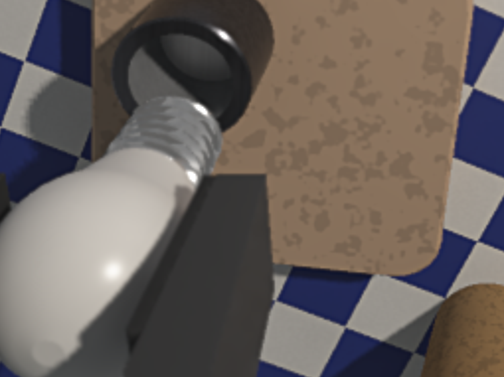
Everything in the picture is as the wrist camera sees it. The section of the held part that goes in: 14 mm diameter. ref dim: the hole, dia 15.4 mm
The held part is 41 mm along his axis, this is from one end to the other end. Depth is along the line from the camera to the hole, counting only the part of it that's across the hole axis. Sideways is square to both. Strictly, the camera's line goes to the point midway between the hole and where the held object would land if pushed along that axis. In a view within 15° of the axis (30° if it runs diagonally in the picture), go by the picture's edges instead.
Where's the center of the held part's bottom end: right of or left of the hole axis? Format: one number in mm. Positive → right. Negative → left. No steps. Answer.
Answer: 3.4

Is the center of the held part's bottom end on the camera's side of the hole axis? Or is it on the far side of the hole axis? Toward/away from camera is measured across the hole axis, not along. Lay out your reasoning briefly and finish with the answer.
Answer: Leading end at [175, 135], hole at [181, 81]
Gap along the axis ≈ 5.1 mm
Pushed straight in, it lands at [186, 116]
Its miss has a component of 28.3 px away from the camera
Scale that way ≈ 5.89 px/mm
Offset = 28.3 / 5.89 = 4.8 mm
Final answer: Far side

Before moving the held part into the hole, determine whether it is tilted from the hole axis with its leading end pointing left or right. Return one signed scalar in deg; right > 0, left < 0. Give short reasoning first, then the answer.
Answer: Leading end at [175, 135]
30 mm back along its center line: [91, 280]
If it were straight, that would be at [91, 280]
The difference has a component of 0.0 px right
At about 8.98 px/mm, that's 0.0 / 8.98 = 0.0 mm
Its rear end leans asin(0.0 / 30) = 0° that way
Final answer: 0
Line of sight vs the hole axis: 34°
